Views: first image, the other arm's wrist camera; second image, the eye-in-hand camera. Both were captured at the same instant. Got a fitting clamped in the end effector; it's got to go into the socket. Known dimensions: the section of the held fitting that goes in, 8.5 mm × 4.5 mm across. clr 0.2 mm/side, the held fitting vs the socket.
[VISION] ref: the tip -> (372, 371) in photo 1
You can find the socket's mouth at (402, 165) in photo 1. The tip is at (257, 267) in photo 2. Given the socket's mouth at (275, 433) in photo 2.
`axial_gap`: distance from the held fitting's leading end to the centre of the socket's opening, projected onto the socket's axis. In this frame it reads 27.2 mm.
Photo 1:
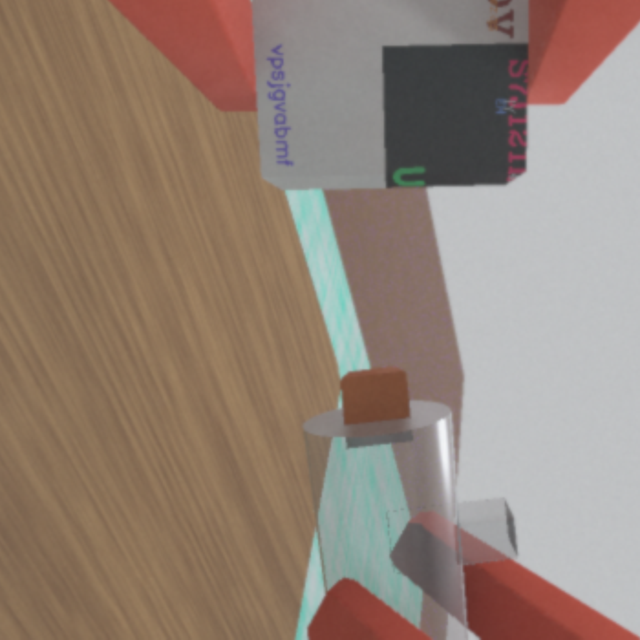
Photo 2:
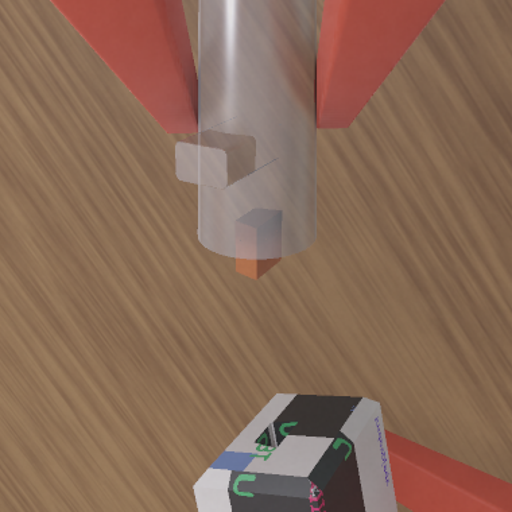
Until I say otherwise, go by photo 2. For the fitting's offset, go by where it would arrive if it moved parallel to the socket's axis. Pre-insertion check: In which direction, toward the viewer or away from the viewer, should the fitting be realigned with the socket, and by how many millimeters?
Toward the viewer, 4 mm
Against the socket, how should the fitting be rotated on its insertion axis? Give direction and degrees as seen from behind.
Anticlockwise 3°
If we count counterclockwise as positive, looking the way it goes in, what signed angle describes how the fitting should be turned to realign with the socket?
3°
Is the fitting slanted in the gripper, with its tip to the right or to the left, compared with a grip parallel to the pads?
Left
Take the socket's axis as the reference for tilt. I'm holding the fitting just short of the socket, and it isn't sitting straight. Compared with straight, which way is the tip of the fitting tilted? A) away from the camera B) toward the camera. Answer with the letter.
A
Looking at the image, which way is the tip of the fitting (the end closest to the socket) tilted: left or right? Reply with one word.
left
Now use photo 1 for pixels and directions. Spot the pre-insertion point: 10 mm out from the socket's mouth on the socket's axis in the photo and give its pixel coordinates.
(404, 243)
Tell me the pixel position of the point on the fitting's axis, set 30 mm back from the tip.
(396, 600)
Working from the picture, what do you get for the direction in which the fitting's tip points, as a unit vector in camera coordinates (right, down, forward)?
[-0.10, -0.99, -0.02]
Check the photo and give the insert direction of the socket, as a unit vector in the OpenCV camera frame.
[-0.02, -0.97, -0.26]
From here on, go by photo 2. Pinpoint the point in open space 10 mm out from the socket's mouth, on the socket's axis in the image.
(264, 376)
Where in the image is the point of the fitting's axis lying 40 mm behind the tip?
(257, 20)
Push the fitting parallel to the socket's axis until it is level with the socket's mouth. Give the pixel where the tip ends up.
(285, 419)
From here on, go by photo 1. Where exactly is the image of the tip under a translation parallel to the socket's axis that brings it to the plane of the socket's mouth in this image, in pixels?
(366, 166)
